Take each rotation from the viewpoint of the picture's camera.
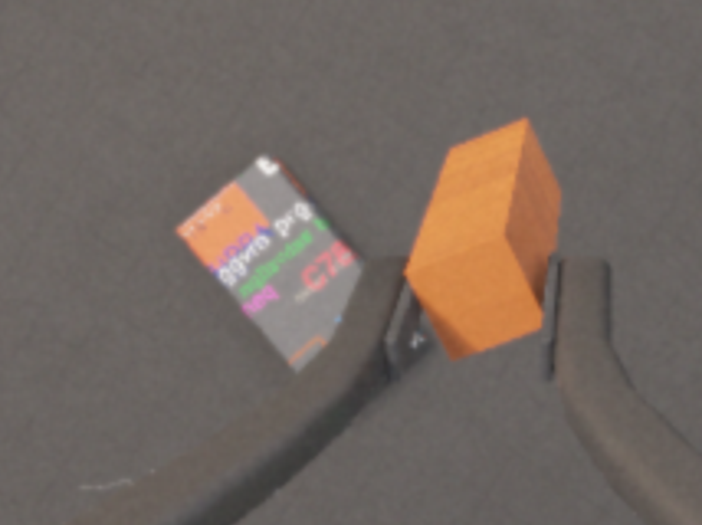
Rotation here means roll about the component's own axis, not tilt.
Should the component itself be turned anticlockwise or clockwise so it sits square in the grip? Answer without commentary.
clockwise
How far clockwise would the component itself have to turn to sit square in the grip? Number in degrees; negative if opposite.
+23
